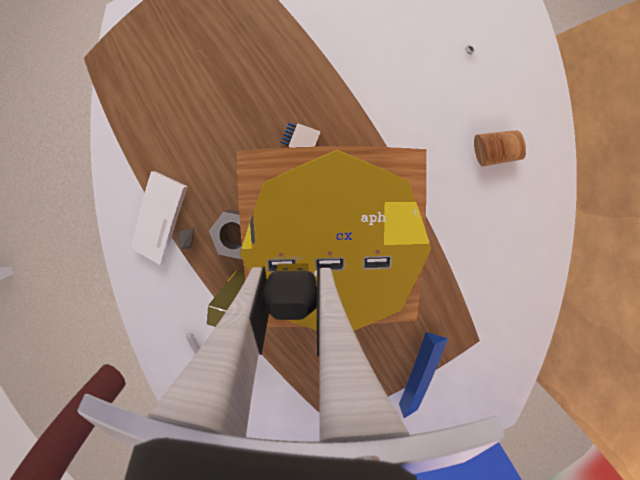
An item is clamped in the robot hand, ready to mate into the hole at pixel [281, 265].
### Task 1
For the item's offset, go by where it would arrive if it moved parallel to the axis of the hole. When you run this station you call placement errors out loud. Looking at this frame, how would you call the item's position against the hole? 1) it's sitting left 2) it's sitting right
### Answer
2
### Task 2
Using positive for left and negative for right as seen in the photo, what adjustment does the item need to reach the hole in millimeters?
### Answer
+5.1 mm
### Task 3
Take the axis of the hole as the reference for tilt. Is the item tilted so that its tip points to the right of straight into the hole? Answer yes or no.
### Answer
no
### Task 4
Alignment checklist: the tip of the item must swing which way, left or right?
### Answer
right
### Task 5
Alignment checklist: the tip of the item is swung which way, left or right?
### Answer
left
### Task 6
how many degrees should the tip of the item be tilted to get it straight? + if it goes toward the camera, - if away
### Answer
-4°
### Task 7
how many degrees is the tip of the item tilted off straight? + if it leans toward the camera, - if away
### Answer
+4°
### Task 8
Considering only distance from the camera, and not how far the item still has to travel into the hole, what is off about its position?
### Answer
It is too close to the camera
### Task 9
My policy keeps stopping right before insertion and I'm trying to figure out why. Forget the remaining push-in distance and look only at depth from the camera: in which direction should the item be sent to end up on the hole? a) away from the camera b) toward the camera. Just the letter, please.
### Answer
a
